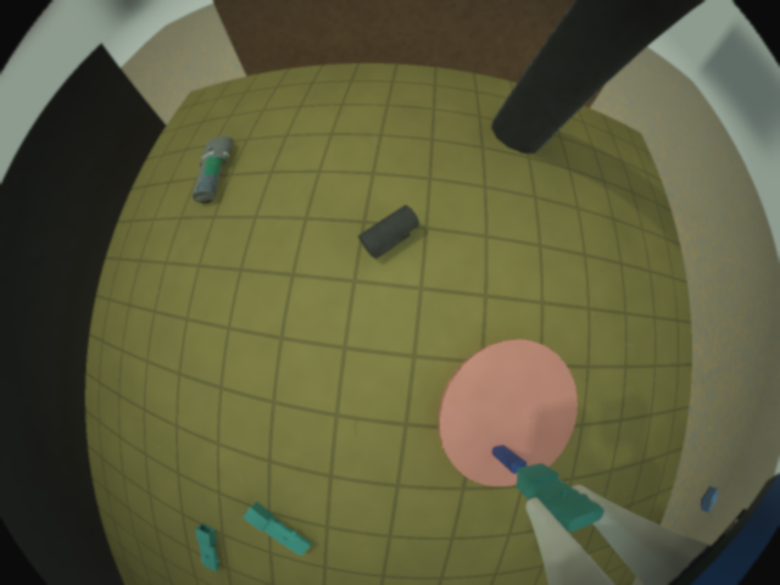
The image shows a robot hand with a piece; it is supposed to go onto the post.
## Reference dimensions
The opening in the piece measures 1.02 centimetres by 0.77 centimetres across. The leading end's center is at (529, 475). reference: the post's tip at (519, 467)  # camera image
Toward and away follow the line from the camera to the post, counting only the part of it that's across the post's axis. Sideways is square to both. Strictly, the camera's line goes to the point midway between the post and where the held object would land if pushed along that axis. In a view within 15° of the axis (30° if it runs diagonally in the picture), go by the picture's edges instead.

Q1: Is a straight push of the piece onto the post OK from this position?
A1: Yes. It's lined up and straight, so push it straight on.

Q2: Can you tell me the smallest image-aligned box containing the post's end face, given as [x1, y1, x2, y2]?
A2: [513, 462, 526, 472]

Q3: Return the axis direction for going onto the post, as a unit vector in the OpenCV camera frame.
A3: [0.01, 0.22, 0.97]

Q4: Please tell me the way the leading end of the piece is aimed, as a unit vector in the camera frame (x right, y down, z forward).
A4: [0.01, 0.22, 0.97]

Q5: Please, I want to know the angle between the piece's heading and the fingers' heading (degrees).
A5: 11

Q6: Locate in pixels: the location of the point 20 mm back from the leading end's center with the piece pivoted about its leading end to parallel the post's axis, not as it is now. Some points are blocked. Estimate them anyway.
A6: (548, 491)

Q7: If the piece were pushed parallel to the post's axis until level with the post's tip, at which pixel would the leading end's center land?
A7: (519, 467)
